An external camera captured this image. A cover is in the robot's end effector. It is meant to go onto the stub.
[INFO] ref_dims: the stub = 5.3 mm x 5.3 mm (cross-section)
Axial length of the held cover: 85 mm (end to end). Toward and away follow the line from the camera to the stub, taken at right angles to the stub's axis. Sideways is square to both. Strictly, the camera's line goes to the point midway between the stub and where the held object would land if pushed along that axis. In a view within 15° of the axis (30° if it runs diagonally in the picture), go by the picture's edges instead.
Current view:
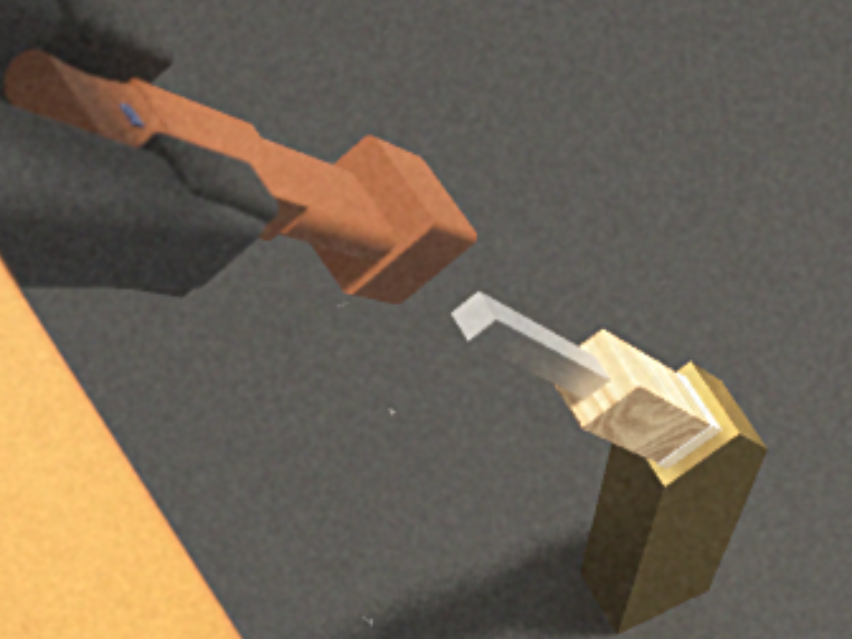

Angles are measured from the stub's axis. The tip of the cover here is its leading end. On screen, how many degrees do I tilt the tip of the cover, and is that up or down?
5°, down
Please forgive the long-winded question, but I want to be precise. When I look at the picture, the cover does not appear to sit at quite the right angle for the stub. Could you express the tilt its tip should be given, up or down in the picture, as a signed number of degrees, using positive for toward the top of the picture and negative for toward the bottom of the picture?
-5°
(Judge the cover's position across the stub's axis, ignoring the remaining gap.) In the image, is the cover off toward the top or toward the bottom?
Top
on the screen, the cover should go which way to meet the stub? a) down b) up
a
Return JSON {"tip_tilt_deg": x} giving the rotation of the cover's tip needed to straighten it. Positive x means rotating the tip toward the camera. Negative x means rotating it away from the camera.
{"tip_tilt_deg": 10}
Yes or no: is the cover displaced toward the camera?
Yes
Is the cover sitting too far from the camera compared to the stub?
No
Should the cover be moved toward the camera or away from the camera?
away from the camera
